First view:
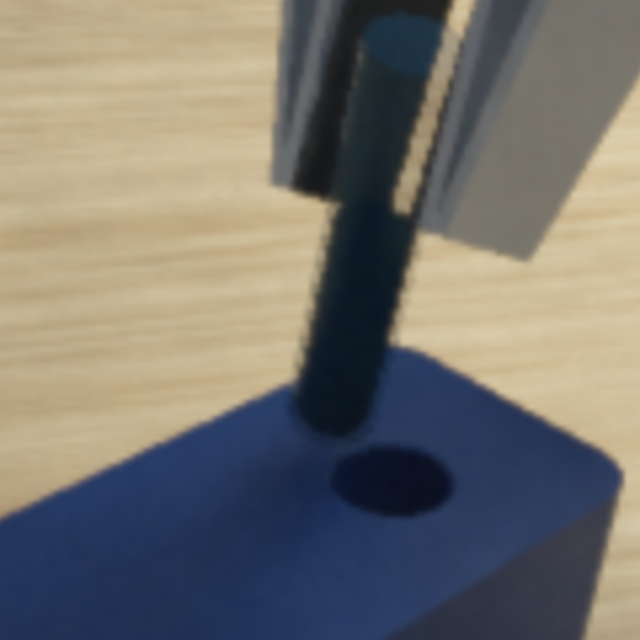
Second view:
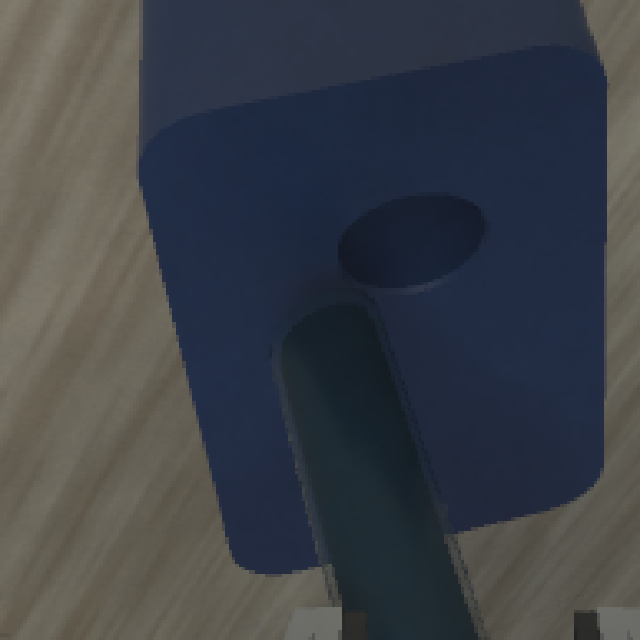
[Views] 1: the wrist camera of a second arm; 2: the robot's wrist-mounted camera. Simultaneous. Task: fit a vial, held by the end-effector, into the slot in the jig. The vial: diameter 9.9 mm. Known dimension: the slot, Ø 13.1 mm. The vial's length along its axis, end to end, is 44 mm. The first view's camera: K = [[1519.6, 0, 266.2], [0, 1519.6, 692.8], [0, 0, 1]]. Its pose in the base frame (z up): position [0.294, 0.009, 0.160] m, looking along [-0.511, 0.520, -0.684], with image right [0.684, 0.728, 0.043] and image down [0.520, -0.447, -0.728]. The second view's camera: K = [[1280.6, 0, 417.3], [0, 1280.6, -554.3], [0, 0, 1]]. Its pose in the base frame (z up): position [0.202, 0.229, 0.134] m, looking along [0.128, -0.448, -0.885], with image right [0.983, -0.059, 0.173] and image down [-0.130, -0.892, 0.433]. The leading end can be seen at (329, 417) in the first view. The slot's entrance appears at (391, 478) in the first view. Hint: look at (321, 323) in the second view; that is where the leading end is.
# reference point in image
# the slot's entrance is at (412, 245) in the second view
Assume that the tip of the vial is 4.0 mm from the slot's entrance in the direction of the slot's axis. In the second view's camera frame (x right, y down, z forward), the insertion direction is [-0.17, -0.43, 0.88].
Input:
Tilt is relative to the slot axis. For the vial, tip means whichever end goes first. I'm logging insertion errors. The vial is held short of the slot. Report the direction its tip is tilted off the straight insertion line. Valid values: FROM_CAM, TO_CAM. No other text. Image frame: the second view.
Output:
TO_CAM

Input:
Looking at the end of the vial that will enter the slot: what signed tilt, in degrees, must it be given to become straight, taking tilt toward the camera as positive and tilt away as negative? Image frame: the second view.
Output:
-2°

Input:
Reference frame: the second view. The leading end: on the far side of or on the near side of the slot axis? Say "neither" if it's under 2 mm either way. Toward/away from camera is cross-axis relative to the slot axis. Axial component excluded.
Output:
neither

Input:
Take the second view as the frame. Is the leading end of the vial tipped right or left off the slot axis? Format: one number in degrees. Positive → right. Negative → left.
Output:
-11

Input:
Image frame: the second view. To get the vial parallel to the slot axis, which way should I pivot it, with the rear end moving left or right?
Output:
left
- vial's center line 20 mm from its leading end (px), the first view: (365, 267)
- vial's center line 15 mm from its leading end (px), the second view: (380, 522)
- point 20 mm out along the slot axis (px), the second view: (457, 510)
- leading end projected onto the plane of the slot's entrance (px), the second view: (316, 276)
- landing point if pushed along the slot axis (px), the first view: (326, 448)

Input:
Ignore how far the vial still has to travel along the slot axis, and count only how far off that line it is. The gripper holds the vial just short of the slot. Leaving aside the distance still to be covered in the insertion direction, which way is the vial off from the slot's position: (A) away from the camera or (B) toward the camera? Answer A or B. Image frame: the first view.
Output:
A

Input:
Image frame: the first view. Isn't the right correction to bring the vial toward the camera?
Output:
Yes
